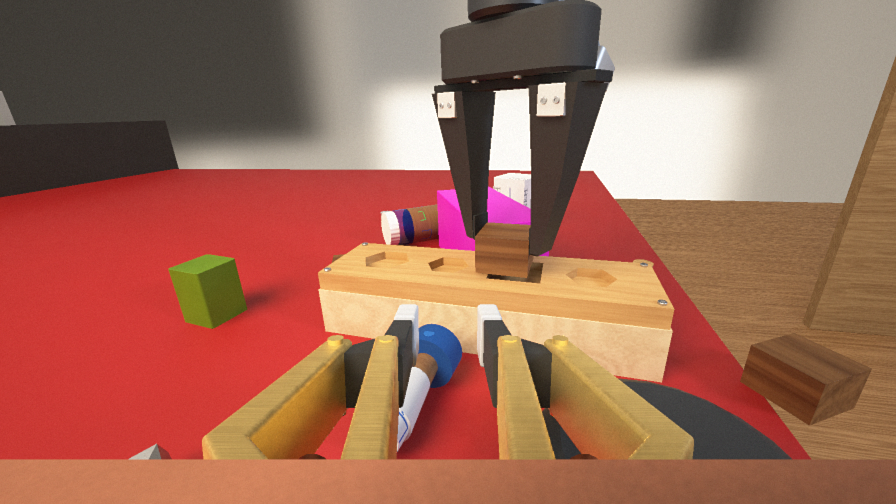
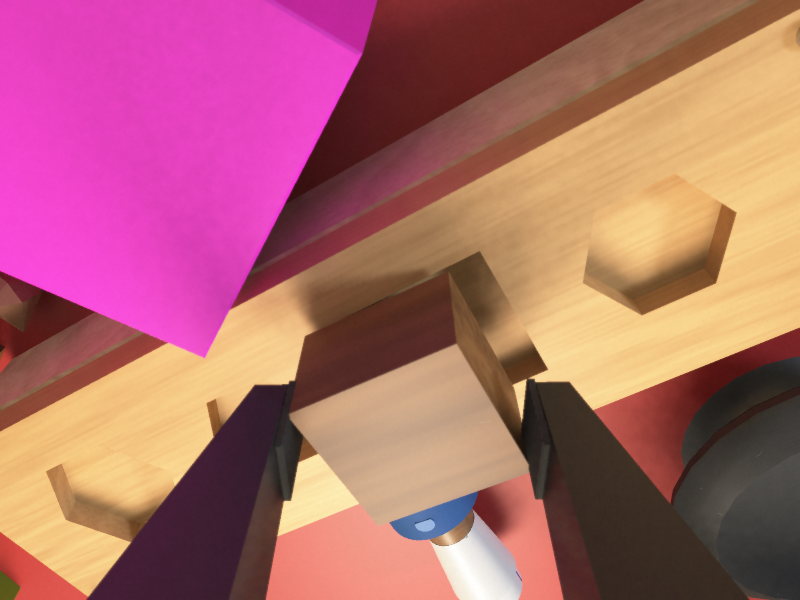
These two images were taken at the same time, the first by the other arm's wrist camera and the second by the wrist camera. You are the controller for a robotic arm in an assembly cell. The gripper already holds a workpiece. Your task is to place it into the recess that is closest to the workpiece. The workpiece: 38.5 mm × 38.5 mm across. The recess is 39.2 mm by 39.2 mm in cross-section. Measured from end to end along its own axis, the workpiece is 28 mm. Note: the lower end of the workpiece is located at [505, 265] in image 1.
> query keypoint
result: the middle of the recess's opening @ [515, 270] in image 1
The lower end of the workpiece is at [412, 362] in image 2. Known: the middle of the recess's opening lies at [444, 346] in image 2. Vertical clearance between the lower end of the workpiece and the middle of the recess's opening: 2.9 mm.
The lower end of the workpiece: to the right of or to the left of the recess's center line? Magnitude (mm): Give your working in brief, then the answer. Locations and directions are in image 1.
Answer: Leading end at [505, 265], recess at [515, 270]
Gap along the axis ≈ 2.9 mm
Pushed straight in, it lands at [505, 268]
Its miss has a component of 10.6 px to the left
Scale that way ≈ 1.3 px/mm
Offset = 10.6 / 1.3 = 8.2 mm
=> 8.2 mm left
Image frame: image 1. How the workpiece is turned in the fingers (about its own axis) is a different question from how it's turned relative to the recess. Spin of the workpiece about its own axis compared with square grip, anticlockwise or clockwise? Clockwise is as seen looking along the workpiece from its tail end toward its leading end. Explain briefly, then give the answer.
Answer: Across its leading end, its midline runs from [481, 263] to [530, 267]
Square in the fingers, that would run from [486, 259] to [526, 272]
So it's rolled about 27° anticlockwise
=> anticlockwise
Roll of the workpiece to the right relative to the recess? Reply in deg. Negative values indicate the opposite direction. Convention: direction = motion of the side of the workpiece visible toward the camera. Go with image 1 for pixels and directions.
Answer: -2
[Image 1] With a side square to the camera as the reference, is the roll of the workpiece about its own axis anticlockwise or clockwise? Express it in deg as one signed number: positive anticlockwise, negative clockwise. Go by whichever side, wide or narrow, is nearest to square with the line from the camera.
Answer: -10
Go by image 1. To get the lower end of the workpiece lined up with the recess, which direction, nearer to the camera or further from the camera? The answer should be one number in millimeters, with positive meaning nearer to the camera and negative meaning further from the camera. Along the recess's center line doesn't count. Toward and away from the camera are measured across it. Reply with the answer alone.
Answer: 2.5
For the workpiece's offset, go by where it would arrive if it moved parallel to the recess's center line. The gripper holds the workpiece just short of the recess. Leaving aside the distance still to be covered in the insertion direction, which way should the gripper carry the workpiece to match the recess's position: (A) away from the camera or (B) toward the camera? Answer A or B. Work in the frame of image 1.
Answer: B
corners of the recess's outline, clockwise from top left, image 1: [495, 259], [543, 263], [540, 283], [485, 278]
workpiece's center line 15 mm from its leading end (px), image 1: [505, 247]
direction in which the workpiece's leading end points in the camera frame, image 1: [0.03, 0.94, 0.35]
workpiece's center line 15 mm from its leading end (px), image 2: [412, 402]
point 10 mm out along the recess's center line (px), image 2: [446, 371]
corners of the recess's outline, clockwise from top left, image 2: [335, 322], [479, 250], [548, 369], [414, 426]
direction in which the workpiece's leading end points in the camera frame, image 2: [0.01, -0.53, 0.85]
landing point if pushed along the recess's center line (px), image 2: [412, 355]
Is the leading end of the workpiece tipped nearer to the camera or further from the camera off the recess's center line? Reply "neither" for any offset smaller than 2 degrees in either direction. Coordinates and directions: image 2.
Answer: neither
